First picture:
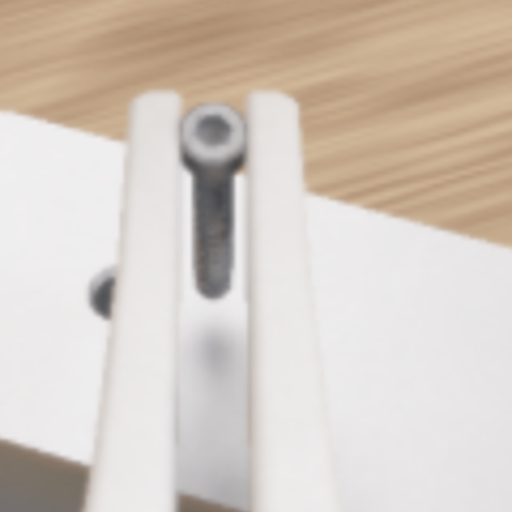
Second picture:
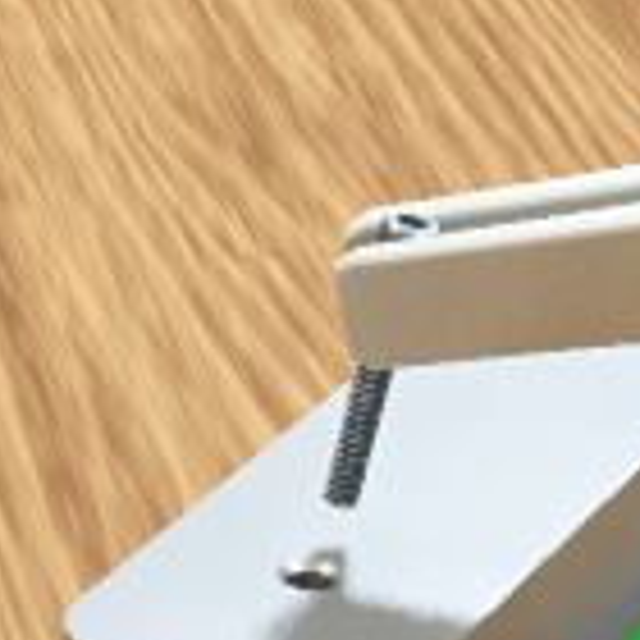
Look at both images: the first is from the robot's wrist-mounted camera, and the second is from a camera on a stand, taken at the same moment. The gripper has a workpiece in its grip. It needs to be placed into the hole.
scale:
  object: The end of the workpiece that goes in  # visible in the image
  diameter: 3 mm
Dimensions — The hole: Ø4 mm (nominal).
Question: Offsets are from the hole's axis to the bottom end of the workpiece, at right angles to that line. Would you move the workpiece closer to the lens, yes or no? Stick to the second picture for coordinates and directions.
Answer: Yes
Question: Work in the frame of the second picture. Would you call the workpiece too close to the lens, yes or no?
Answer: No
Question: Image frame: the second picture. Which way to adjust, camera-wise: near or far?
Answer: Near.
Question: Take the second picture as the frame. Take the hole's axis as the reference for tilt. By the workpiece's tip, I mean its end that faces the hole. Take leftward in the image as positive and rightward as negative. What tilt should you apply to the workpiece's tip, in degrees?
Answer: -10°
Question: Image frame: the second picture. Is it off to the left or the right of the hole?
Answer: right
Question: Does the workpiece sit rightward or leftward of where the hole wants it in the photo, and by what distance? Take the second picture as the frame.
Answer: Rightward, 1.9 mm
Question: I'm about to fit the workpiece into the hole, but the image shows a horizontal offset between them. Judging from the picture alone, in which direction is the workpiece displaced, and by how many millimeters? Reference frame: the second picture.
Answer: Right, 1.9 mm.
